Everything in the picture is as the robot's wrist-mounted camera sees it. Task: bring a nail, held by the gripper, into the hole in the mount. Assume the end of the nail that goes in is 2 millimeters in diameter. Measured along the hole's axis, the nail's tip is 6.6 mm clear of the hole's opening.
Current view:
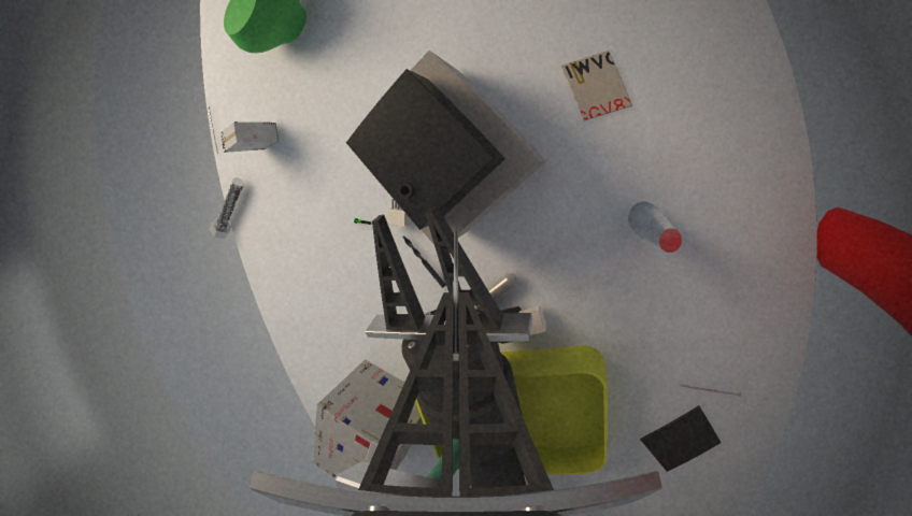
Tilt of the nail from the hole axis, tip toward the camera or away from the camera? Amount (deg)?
away, 9 deg
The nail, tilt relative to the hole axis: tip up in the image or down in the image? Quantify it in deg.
up, 28 deg
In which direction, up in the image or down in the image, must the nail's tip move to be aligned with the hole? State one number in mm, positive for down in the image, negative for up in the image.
-27.9
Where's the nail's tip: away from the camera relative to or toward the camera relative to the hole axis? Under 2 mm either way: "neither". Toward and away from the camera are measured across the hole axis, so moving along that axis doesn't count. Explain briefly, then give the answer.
Tip at [455, 230], hole at [404, 190]
Gap along the axis ≈ 6.6 mm
Pushed straight in, it lands at [460, 227]
Its miss has a component of 40.1 px toward the camera
Scale that way ≈ 1.75 px/mm
Offset = 40.1 / 1.75 = 22.9 mm
Answer: toward
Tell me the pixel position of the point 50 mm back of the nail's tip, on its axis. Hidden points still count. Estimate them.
[455, 307]
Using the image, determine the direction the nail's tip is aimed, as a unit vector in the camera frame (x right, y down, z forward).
[0.00, -0.64, 0.76]
